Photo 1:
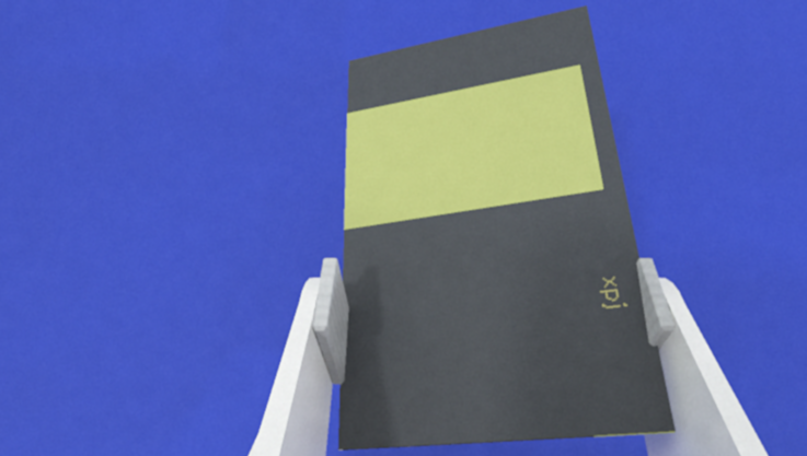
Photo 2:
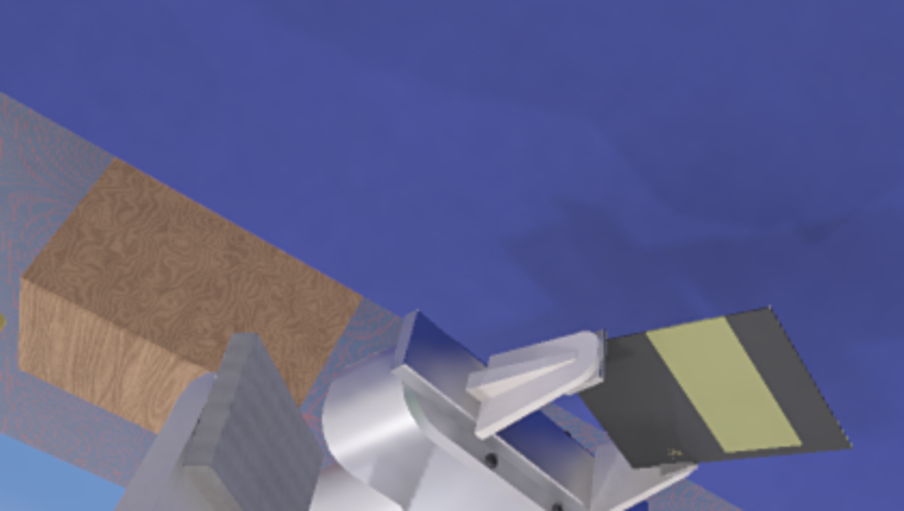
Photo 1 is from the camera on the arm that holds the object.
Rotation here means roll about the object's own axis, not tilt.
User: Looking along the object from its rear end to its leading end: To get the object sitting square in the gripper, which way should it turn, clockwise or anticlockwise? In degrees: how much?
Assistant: 15° clockwise

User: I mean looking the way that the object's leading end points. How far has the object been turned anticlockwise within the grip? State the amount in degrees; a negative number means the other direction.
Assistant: 15

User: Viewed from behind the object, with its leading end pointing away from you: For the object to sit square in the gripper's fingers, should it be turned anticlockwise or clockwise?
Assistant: clockwise
